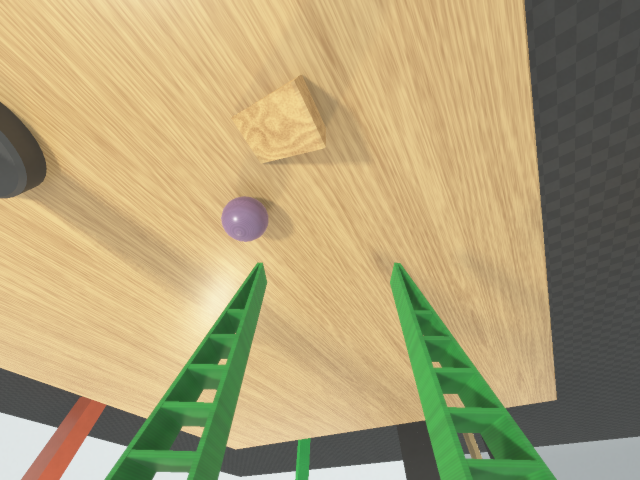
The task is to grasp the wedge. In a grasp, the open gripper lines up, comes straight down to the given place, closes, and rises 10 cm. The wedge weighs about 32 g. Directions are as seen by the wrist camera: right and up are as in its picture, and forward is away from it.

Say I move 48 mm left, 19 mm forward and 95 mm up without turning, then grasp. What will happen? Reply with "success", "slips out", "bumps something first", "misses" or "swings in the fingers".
bumps something first
